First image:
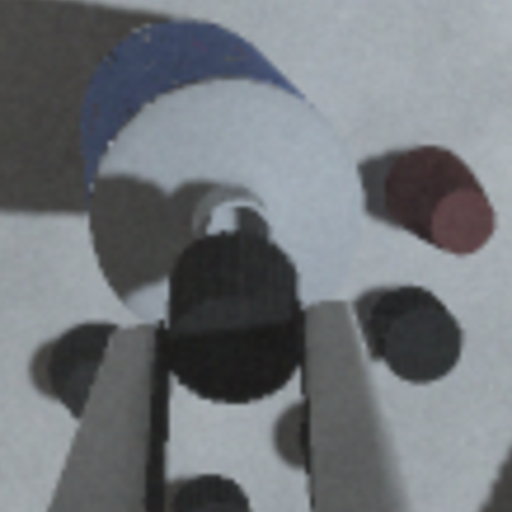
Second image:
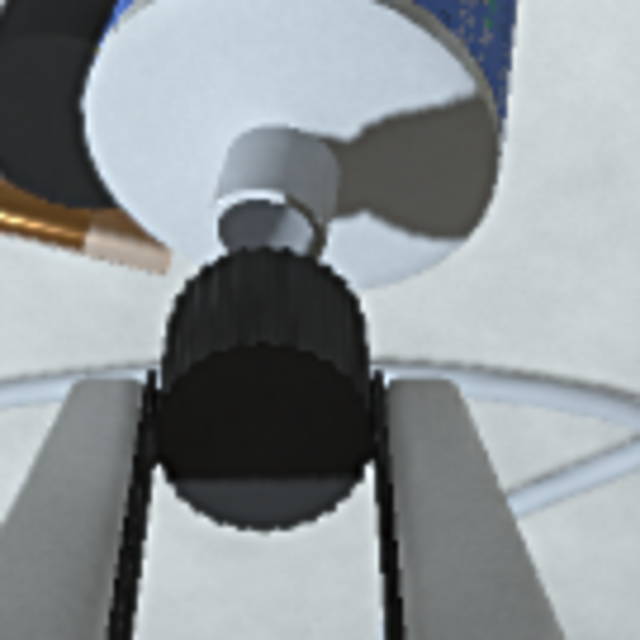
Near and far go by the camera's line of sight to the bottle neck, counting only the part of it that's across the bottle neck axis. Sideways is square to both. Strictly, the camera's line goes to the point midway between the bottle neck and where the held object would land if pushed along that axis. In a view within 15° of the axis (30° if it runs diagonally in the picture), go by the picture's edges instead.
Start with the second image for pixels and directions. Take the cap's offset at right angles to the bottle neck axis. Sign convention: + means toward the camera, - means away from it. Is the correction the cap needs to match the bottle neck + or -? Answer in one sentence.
The correction is -.
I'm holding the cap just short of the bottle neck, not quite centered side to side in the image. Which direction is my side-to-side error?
Rightward.
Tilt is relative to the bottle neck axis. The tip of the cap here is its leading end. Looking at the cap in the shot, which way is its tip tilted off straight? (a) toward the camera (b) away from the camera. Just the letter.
b
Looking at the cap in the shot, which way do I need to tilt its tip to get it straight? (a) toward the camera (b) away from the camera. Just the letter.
a
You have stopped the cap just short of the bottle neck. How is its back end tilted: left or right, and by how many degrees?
Right, 6°
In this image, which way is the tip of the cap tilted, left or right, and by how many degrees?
Left, 6 degrees
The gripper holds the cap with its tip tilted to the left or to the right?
The tip is tilted to the left.
